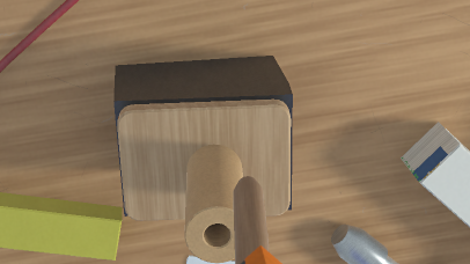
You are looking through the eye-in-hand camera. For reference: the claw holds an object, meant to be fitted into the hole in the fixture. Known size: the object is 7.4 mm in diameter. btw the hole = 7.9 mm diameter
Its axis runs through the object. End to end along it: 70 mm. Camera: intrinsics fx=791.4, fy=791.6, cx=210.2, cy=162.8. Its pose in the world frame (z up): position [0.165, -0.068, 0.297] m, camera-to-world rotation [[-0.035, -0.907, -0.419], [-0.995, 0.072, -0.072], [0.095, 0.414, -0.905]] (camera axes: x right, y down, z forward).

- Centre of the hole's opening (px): [217, 235]
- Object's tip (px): [247, 185]
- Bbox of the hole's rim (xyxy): [203, 224, 230, 247]
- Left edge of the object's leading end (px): [237, 186]
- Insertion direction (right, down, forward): [-0.01, -0.42, 0.91]
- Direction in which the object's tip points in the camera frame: [0.01, -0.44, 0.90]
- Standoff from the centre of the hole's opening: 28.2 mm
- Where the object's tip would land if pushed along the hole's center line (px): [242, 140]
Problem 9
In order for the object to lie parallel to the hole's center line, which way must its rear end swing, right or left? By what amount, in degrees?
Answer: Right, 1 degree
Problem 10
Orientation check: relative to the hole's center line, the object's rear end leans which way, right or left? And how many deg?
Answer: Left, 1 degree
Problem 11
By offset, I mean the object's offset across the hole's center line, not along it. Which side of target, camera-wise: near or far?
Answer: Near.
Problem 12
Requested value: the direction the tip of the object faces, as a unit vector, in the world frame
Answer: [0.02, -0.11, -0.99]
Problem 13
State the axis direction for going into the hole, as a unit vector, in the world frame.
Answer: [0.00, -0.08, -1.00]
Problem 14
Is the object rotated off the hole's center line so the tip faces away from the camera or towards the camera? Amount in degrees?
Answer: Towards, 1 degree
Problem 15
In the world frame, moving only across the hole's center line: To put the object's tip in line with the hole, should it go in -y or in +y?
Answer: +y
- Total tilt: 2 degrees
